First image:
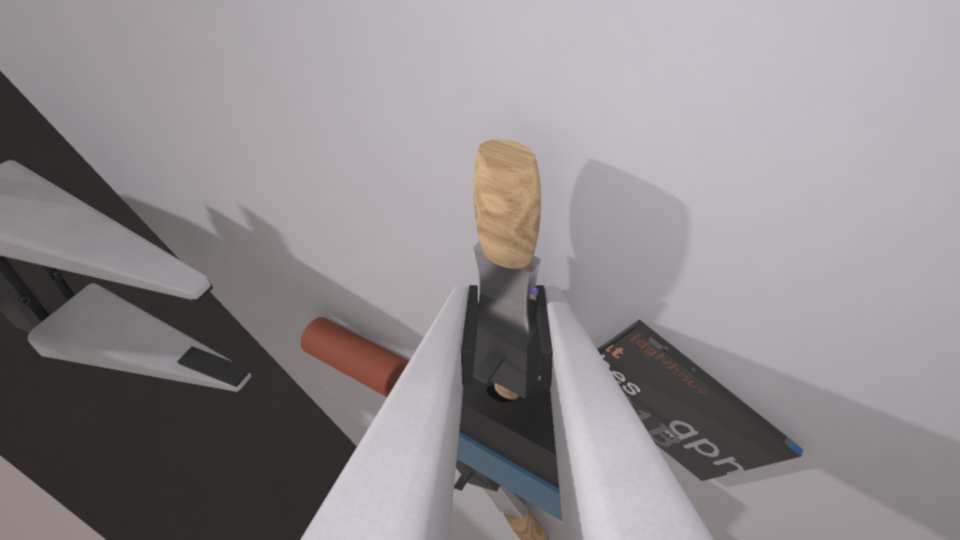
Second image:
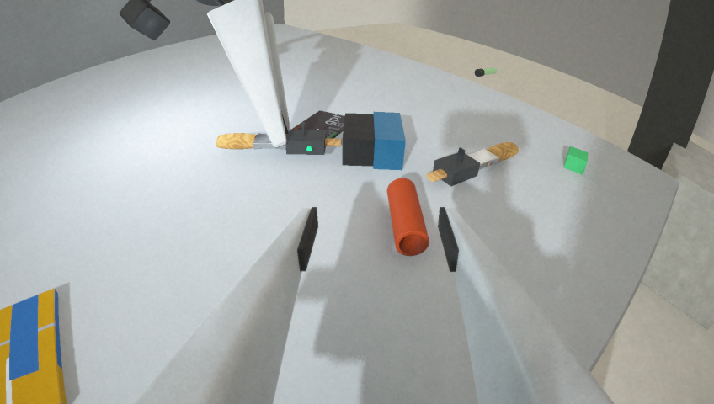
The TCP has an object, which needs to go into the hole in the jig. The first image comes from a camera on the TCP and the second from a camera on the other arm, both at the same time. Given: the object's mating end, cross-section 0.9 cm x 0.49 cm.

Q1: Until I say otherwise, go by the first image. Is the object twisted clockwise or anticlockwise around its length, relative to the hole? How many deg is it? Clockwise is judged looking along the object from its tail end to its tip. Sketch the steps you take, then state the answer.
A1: Across its tip, its midline runs from (496, 385) to (517, 396)
Matched to the hole, that would run from (496, 385) to (517, 396)
So it's rolled about 0°
=> 0 degrees

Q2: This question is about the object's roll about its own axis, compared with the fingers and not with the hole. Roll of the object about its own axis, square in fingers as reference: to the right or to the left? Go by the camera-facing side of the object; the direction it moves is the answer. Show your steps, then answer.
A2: Across its tip, its midline runs from (496, 385) to (517, 396)
Square in the fingers, that would run from (494, 391) to (519, 391)
So it's rolled about 30° to the left
=> left
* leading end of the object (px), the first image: (507, 391)
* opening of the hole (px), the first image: (499, 393)
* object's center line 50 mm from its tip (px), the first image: (506, 293)
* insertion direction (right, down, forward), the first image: [0.04, 0.68, 0.73]
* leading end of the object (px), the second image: (341, 142)
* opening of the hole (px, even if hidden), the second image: (343, 142)
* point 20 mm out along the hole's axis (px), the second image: (316, 141)
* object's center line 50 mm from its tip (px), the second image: (275, 141)
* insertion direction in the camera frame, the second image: [1.00, 0.03, 0.00]
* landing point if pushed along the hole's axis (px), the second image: (343, 142)
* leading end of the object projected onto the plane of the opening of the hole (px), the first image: (507, 393)
